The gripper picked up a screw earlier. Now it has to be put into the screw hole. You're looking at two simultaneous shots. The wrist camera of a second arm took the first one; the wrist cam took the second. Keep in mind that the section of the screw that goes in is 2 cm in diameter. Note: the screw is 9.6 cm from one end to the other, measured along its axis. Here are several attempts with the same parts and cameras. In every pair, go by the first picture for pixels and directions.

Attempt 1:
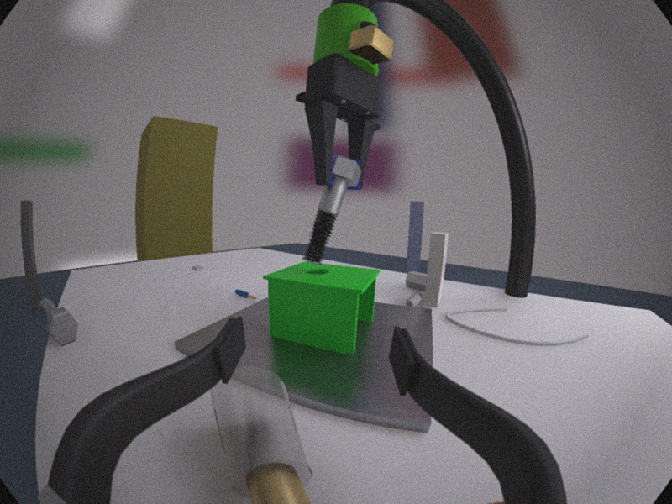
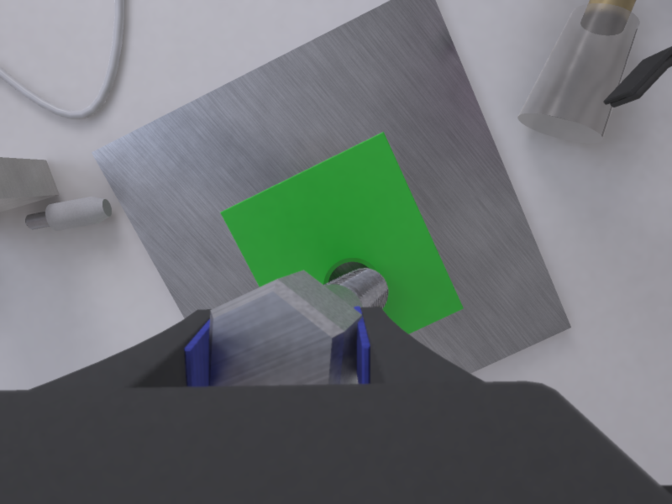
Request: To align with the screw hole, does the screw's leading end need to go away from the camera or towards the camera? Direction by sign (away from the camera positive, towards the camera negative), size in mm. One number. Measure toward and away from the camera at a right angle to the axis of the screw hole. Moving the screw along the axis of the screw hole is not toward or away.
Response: 3

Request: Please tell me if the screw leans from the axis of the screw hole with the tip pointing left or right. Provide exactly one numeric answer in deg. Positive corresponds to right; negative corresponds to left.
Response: -16

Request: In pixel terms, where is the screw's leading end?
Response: (311, 262)

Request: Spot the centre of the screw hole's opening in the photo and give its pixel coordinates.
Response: (315, 271)

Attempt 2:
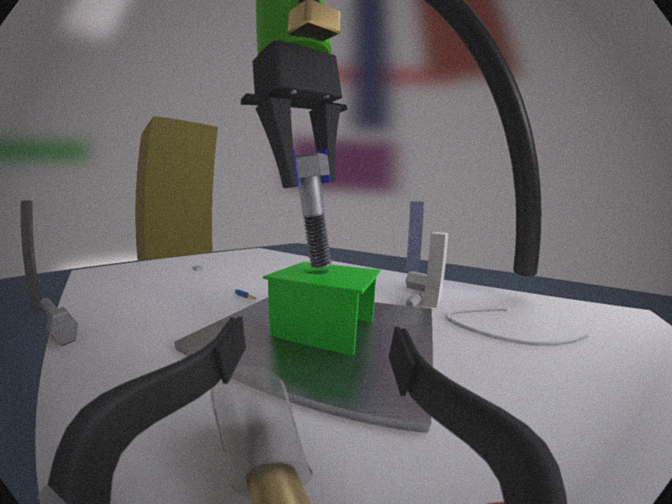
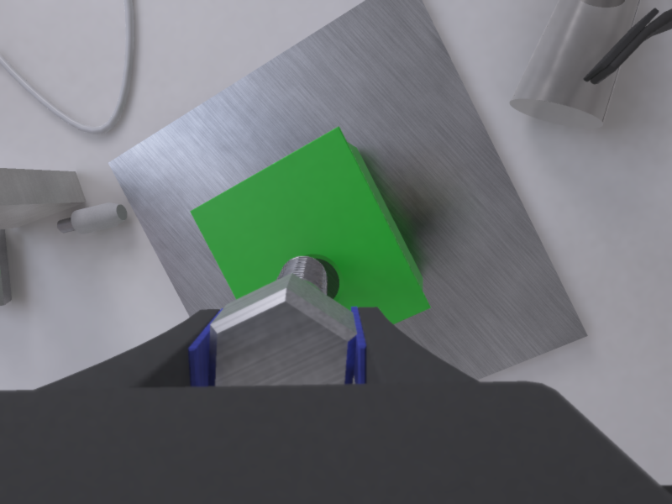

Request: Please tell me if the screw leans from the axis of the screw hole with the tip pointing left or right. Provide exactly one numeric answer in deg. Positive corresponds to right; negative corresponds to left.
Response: 10

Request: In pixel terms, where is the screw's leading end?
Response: (320, 265)

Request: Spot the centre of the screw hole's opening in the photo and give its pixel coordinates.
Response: (315, 271)

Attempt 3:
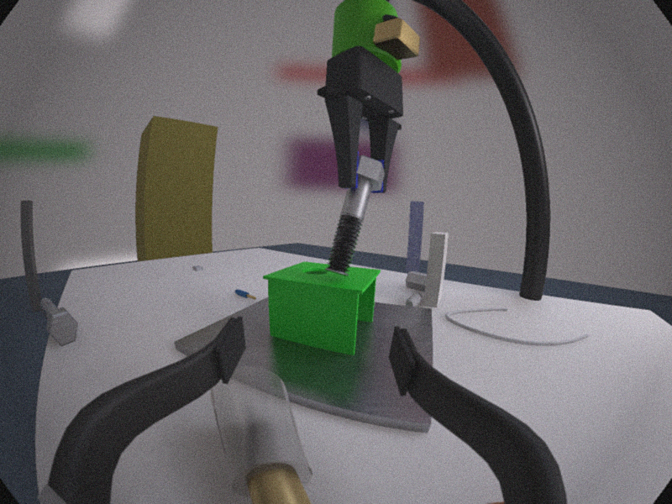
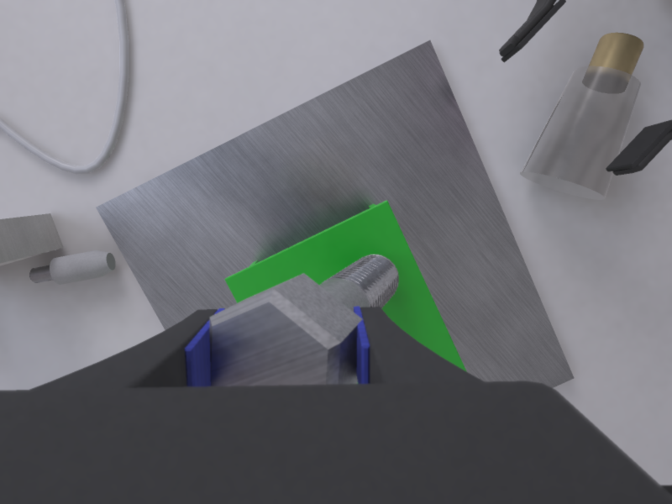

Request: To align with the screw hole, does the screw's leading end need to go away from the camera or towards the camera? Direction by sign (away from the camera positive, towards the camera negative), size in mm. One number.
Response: 30

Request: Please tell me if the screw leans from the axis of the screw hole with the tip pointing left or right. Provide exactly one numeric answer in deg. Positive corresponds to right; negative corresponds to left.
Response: -14

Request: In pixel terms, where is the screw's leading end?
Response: (336, 273)

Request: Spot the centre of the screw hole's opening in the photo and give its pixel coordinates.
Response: (315, 271)
